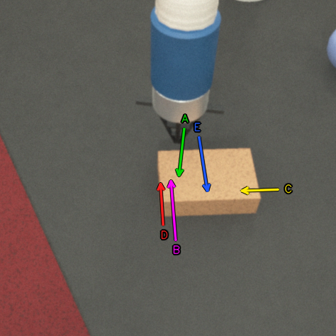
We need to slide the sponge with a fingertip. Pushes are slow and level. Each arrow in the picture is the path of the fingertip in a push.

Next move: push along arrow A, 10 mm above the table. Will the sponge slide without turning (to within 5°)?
No

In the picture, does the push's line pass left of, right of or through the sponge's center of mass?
Left of it

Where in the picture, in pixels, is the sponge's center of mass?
(206, 181)

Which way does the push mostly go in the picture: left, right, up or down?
down
